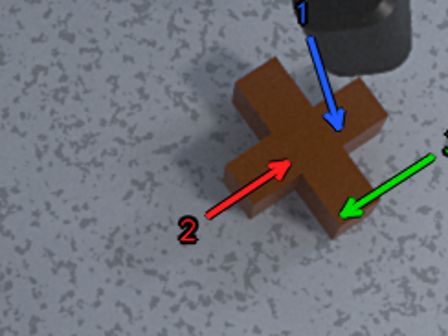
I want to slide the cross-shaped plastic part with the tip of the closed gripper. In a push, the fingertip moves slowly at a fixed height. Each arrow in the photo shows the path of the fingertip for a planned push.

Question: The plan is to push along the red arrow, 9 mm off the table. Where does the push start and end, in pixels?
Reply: From (208, 215) to (286, 163)

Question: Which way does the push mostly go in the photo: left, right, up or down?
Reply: right

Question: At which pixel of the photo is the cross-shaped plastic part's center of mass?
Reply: (303, 149)

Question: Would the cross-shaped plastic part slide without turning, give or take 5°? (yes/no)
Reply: yes
